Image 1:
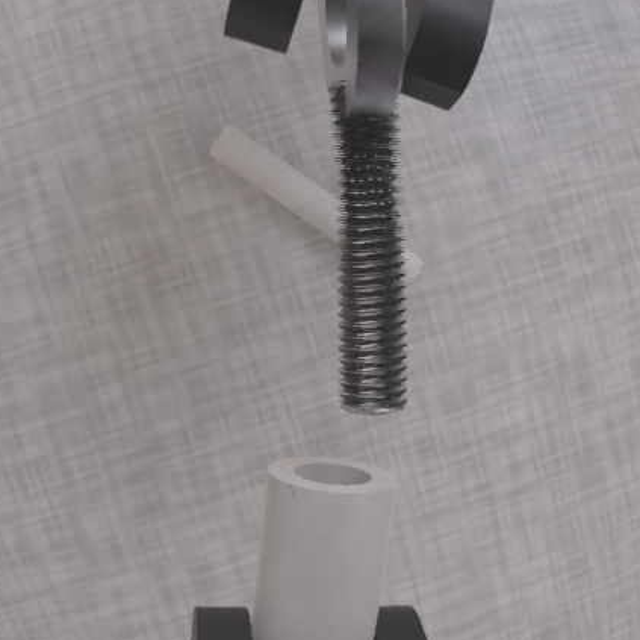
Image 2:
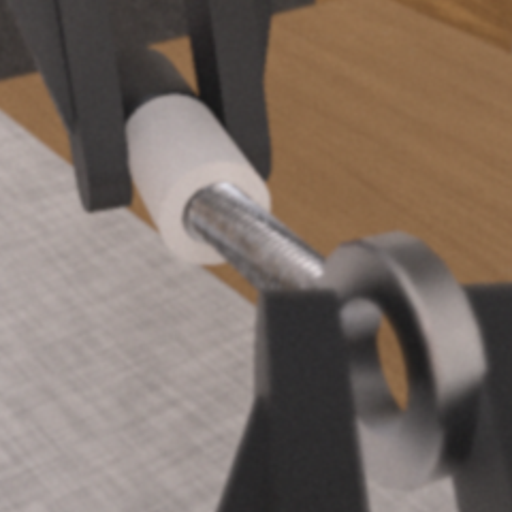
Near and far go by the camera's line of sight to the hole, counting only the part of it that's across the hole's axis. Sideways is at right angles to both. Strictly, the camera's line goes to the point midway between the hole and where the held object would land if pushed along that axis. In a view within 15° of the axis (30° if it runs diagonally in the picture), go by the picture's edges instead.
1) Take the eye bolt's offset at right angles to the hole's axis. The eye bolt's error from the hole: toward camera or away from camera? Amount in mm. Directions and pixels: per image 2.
Toward camera, 4.0 mm.
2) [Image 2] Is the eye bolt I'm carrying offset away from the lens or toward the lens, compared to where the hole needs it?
It's offset toward the lens.
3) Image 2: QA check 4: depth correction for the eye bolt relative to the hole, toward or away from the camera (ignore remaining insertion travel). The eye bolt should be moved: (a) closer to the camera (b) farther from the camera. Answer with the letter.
b
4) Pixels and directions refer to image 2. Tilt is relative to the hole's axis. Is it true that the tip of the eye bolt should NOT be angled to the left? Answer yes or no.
yes
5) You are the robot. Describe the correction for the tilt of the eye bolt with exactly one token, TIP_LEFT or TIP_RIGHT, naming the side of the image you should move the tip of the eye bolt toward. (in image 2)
TIP_RIGHT
